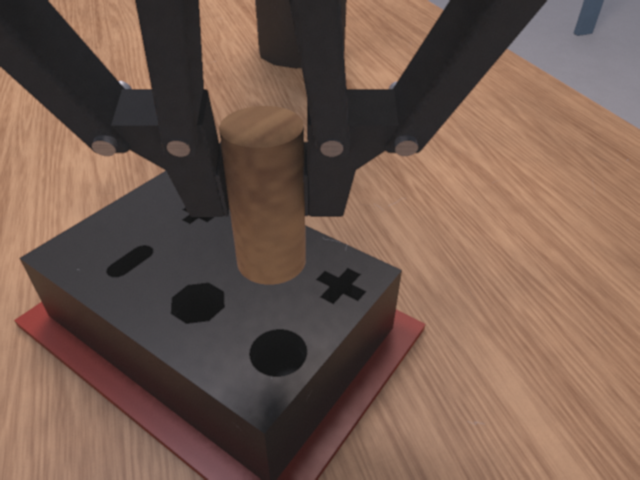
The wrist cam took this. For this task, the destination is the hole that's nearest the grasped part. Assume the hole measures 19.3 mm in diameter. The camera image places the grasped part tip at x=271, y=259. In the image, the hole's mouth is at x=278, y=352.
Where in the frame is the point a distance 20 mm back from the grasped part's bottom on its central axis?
x=267, y=202

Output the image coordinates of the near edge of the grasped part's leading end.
x=273, y=284

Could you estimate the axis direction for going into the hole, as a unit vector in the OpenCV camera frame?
[0.00, 0.76, 0.65]

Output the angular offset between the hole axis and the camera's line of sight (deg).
37°

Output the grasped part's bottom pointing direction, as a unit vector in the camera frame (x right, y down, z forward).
[0.00, 0.76, 0.66]

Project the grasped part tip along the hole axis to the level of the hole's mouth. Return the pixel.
x=278, y=351

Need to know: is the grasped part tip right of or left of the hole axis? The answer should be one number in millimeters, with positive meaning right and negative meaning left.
0.0

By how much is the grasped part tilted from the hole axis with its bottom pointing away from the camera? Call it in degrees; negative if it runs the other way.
0
